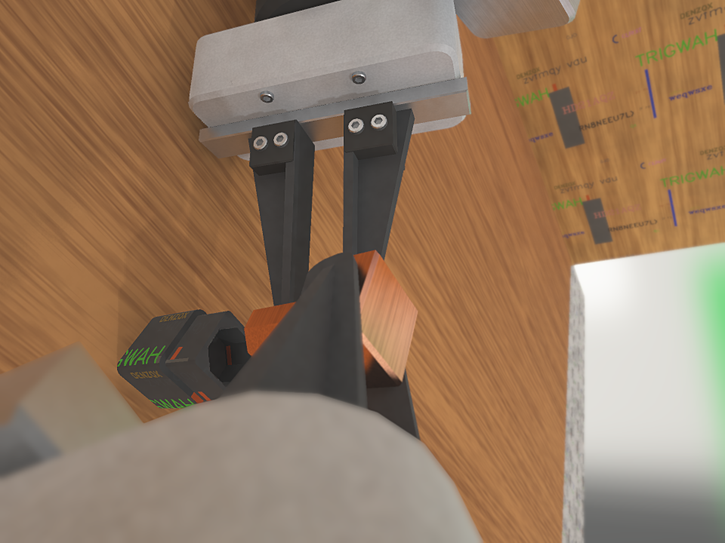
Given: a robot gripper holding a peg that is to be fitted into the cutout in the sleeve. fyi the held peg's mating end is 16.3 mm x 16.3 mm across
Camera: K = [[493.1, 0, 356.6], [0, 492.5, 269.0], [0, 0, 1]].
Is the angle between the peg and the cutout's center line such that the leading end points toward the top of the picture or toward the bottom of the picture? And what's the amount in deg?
1 degree down
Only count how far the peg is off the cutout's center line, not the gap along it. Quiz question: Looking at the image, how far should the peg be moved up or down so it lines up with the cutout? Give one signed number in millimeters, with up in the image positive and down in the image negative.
-4.6 mm
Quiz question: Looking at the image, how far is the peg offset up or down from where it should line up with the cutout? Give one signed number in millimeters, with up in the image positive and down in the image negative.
+4.6 mm
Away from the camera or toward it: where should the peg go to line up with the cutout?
Toward it
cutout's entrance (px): (232, 355)
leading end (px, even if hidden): (263, 336)
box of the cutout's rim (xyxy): [209, 327, 252, 384]
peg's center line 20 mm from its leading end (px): (317, 328)
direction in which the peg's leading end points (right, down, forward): [-0.83, 0.18, 0.52]
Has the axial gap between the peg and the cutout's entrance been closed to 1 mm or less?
no
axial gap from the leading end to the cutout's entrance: 12.8 mm
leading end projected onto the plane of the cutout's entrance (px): (233, 340)
